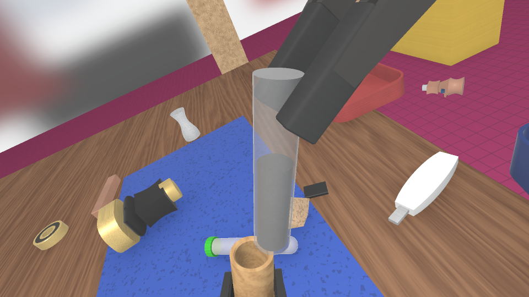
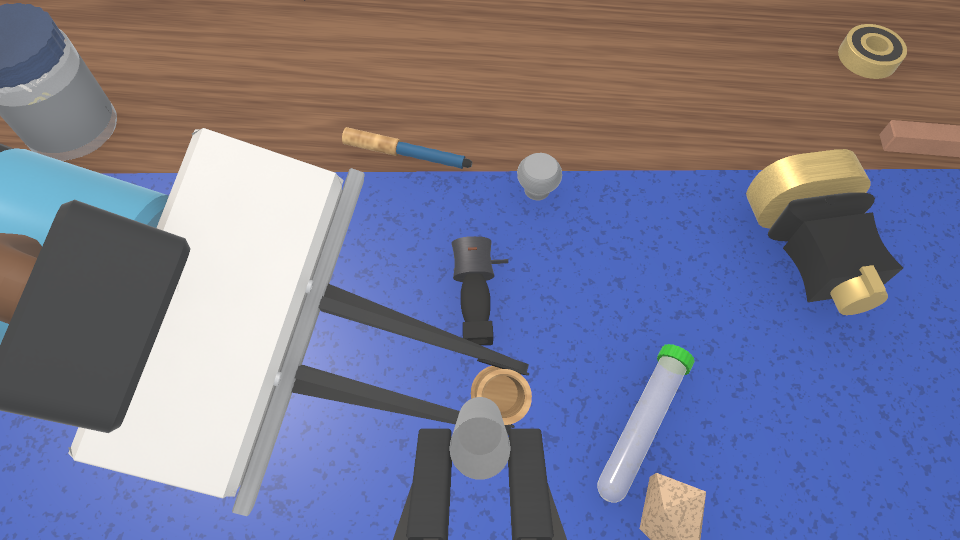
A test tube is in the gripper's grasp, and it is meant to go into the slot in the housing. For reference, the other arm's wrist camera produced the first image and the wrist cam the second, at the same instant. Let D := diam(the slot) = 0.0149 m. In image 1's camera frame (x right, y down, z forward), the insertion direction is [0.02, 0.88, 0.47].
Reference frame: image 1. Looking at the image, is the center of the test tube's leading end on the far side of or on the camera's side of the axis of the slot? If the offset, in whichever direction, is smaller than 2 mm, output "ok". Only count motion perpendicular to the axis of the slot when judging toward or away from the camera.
Camera's side
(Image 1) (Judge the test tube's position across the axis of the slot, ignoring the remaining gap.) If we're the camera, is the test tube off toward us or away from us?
toward us
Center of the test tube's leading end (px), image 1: (271, 241)
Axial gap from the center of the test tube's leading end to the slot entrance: 14.2 mm
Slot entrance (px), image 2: (504, 396)
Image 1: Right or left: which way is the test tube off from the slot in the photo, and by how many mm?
Right, 8.7 mm
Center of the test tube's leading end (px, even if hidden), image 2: (479, 418)
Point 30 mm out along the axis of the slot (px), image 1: (248, 199)
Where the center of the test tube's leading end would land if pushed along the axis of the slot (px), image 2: (478, 415)
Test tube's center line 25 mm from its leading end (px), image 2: (479, 427)
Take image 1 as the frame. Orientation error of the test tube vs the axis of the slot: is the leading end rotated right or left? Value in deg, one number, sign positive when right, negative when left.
-2
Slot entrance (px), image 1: (251, 252)
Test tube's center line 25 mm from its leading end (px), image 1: (273, 192)
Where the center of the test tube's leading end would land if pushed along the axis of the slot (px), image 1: (272, 265)
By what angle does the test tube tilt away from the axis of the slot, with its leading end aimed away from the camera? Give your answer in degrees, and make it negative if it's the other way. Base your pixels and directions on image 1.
1
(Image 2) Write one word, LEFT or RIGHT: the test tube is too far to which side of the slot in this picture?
LEFT
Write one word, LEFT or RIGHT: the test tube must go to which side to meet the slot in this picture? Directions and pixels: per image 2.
RIGHT
